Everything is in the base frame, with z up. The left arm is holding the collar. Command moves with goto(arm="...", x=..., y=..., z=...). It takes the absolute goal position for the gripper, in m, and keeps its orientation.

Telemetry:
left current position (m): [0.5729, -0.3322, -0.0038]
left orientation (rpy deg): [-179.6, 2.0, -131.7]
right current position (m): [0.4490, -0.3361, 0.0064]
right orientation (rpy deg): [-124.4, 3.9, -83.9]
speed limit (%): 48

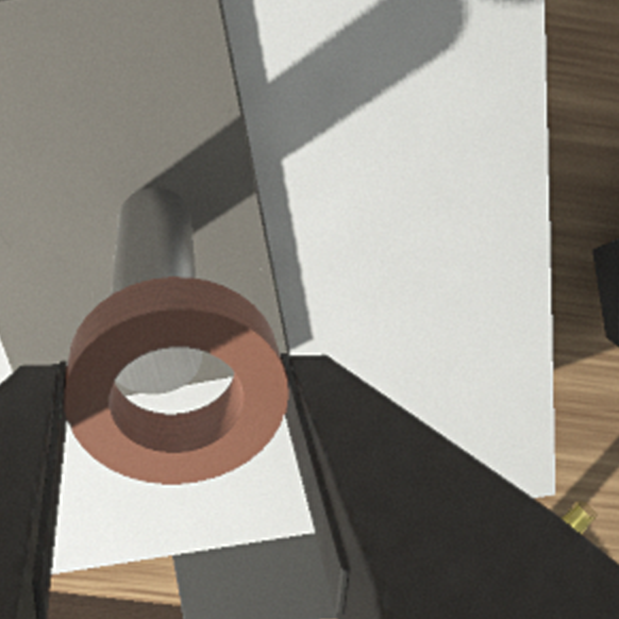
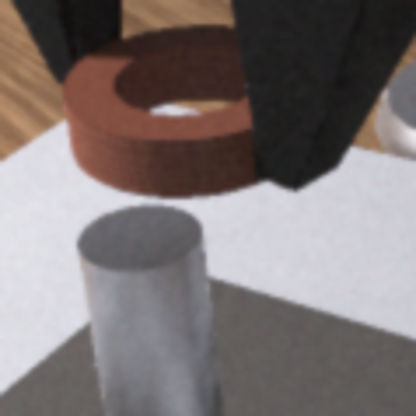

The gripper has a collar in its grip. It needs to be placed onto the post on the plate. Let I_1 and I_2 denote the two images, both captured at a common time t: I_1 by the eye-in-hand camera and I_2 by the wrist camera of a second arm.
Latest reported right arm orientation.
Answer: [-124.4, 3.9, -83.9]
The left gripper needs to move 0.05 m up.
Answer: goto(arm="left", x=0.5729, y=-0.3322, z=0.0462)
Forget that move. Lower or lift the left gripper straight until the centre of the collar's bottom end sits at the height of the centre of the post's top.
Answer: goto(arm="left", x=0.5729, y=-0.3322, z=-0.0145)
